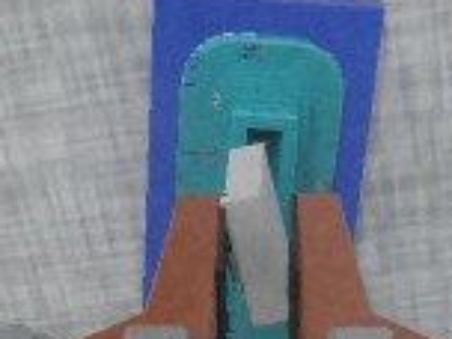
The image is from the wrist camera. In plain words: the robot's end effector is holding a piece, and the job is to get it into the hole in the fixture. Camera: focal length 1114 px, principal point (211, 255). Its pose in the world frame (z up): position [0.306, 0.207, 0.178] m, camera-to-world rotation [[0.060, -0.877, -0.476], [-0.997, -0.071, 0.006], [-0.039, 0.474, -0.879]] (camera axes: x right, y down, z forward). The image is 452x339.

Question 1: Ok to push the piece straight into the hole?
Not yet. Turn the piece 18° clockwise, as seen from its rear end. Then guide it straight in.
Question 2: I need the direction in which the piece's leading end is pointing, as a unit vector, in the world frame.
[0.00, -0.02, -1.00]
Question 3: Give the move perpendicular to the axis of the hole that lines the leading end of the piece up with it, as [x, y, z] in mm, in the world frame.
[0.0, 0.0, 0.0]
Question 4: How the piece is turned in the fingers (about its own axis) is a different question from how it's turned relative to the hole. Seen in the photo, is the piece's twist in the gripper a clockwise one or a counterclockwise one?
It's a counterclockwise twist.
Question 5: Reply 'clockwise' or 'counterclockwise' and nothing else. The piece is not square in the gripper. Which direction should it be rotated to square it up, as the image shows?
clockwise
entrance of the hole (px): (260, 184)
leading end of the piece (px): (260, 199)
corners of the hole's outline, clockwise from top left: (247, 128), (282, 130), (272, 237), (238, 235)
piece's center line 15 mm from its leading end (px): (257, 245)
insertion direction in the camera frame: [0.04, -0.47, 0.88]
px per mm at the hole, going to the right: 6.4
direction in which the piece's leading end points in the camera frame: [0.06, -0.47, 0.88]
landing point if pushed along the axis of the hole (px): (260, 184)
